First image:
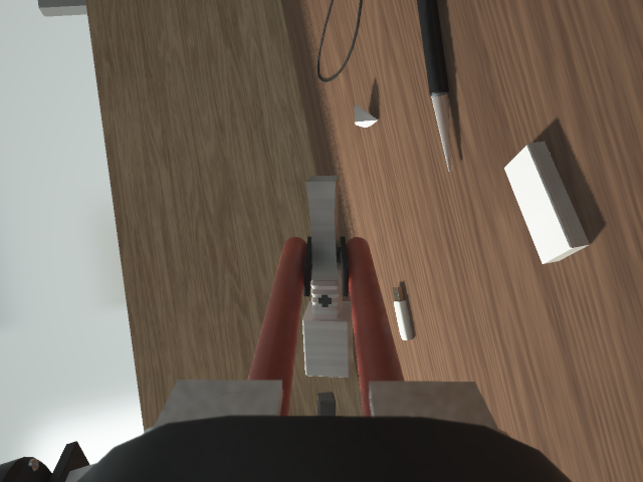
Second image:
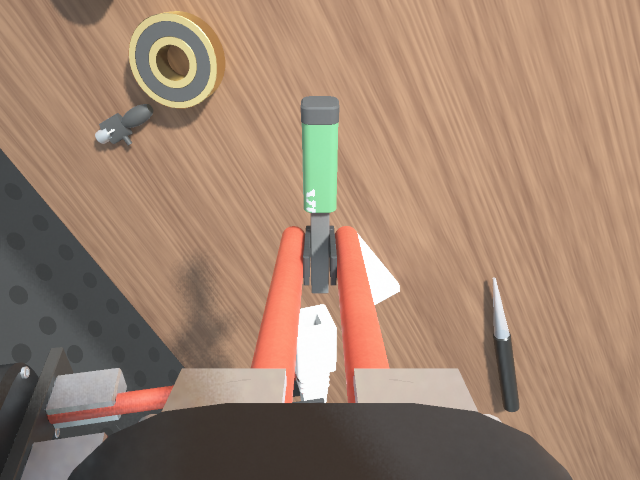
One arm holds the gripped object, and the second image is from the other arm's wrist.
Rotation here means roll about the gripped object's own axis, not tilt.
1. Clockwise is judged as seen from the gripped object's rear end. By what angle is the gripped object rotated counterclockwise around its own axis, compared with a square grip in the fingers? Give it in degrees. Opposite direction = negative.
-7.5
